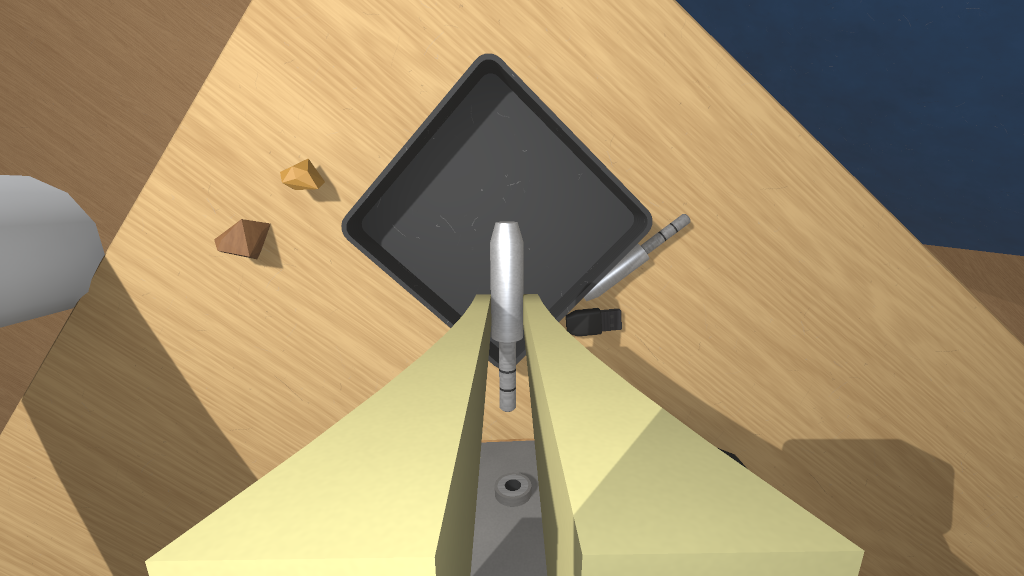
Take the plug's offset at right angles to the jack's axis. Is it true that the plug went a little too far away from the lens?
Yes

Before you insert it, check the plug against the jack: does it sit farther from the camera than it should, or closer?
Farther

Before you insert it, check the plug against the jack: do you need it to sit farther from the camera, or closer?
Closer

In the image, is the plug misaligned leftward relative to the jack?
Yes

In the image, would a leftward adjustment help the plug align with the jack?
No

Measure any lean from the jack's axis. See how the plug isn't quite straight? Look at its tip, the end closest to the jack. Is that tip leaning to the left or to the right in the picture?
Left

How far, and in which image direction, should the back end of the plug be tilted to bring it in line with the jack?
1.8° to the left

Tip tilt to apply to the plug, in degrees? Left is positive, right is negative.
-1.8°
